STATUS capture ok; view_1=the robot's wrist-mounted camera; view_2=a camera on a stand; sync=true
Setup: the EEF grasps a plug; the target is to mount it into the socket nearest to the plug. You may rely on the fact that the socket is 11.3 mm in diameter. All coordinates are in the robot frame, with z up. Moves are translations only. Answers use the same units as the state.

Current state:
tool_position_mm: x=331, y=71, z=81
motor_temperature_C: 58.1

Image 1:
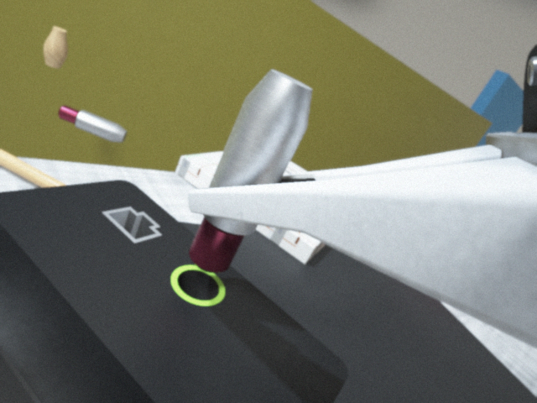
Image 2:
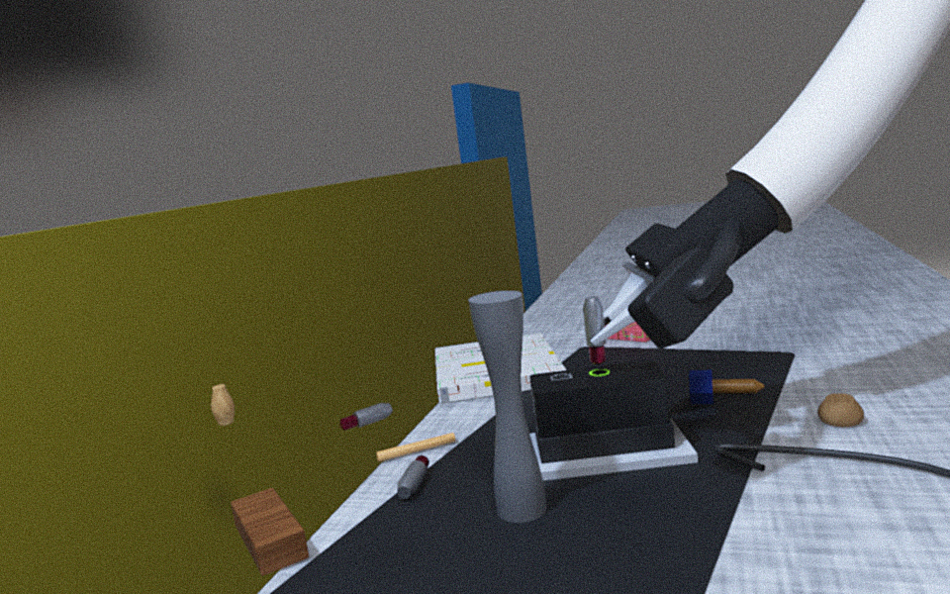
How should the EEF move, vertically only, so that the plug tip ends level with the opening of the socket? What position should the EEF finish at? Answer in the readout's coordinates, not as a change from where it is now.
x=331, y=71, z=74
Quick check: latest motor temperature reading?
58.1 C
